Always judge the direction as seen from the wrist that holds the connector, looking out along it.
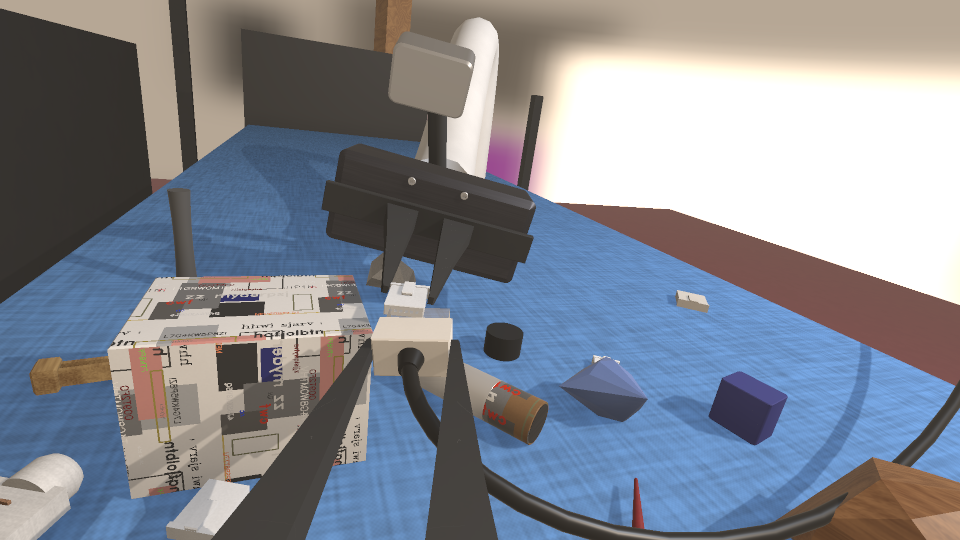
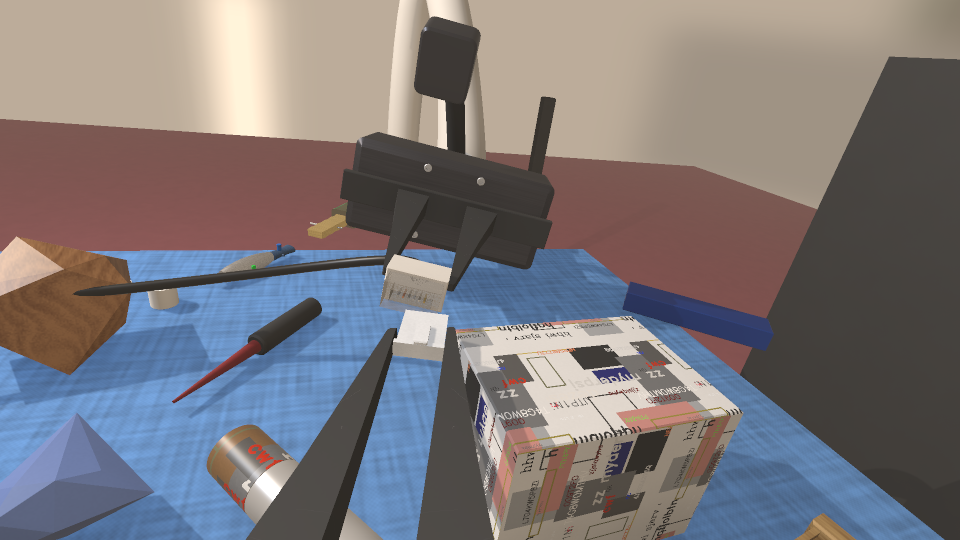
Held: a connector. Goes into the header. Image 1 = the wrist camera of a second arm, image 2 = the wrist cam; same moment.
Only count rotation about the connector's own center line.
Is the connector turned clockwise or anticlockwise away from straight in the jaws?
Clockwise
